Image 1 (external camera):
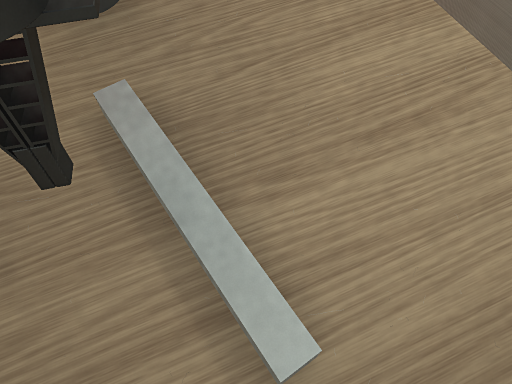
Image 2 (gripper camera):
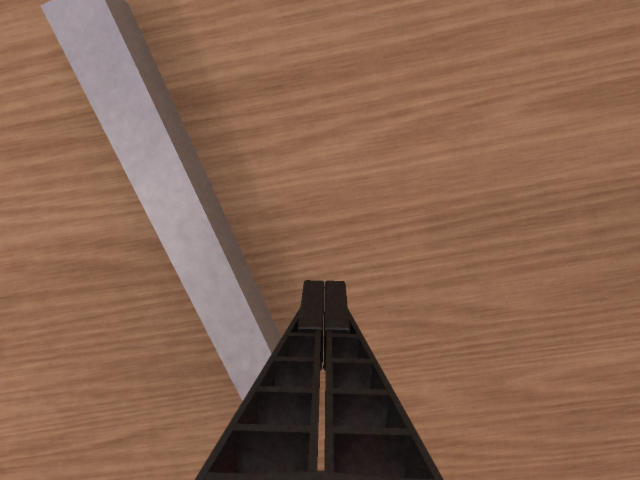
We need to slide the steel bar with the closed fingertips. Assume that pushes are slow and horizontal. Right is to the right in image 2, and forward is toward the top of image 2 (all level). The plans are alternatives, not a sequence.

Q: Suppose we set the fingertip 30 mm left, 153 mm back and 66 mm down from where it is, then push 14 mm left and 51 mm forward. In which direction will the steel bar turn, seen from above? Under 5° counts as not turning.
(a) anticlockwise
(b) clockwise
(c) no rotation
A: c

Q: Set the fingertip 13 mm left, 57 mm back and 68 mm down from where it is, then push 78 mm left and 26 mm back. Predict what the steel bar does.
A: It slides, and turns clockwise by about 25° (seen from above).

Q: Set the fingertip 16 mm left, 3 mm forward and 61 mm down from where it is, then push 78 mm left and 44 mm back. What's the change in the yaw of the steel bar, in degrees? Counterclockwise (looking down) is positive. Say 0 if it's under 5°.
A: -25

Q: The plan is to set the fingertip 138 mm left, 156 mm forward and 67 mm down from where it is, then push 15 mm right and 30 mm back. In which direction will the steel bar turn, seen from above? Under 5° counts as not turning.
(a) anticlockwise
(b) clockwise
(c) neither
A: c

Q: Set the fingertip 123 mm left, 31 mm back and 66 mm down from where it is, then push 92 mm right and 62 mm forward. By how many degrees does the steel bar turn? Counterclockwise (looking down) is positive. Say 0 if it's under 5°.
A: 27

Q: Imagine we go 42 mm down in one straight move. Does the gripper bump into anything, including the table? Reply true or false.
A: false

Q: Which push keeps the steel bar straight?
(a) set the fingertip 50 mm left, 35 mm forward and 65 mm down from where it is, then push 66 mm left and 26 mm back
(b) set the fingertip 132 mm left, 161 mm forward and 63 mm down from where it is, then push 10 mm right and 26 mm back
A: (b)

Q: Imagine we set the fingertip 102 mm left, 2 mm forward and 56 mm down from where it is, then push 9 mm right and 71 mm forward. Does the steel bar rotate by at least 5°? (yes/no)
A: yes

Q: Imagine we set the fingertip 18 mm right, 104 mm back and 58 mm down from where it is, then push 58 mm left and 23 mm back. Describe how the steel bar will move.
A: It slides, and turns clockwise by about 15° (seen from above).

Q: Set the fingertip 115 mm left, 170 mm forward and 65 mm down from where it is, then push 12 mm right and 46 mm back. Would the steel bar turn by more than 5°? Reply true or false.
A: false
